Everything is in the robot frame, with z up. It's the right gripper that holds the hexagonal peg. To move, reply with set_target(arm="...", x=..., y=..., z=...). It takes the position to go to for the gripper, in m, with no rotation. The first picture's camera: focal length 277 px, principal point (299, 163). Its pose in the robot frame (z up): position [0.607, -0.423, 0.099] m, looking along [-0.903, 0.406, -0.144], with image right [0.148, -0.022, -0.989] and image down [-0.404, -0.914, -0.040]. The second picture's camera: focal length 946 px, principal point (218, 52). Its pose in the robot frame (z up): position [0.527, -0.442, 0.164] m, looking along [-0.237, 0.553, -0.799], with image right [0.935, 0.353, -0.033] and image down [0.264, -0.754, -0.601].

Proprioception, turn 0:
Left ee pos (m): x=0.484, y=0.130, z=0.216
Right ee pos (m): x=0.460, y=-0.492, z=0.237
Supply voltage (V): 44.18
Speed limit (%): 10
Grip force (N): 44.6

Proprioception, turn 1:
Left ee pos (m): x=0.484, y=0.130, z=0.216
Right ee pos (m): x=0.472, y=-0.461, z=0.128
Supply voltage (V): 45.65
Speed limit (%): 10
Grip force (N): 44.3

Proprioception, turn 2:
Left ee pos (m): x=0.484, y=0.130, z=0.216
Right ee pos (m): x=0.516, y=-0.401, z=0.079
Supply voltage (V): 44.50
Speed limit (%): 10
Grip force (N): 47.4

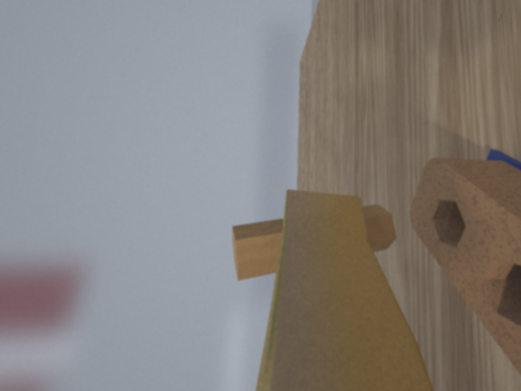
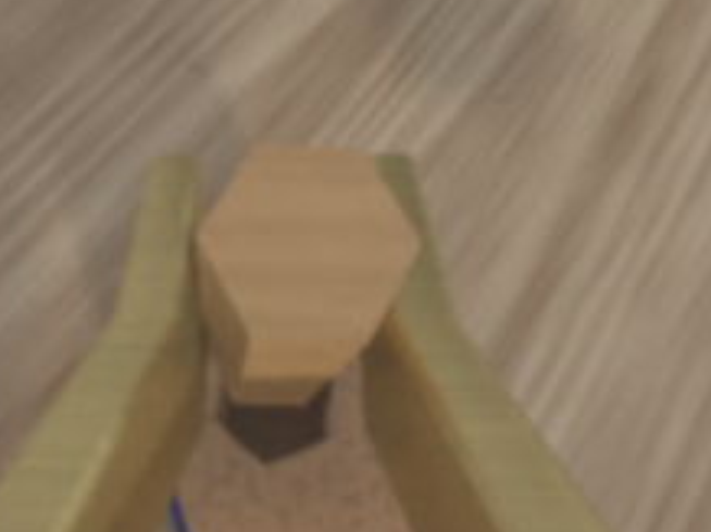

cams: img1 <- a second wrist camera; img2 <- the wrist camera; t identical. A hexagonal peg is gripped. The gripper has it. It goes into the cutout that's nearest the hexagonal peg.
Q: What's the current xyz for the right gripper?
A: x=0.516, y=-0.401, z=0.079
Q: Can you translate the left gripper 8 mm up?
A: set_target(arm="left", x=0.484, y=0.130, z=0.224)
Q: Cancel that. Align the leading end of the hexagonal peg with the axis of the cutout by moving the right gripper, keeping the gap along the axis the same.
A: set_target(arm="right", x=0.517, y=-0.400, z=0.079)
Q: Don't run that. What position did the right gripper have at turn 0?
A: x=0.460, y=-0.492, z=0.237
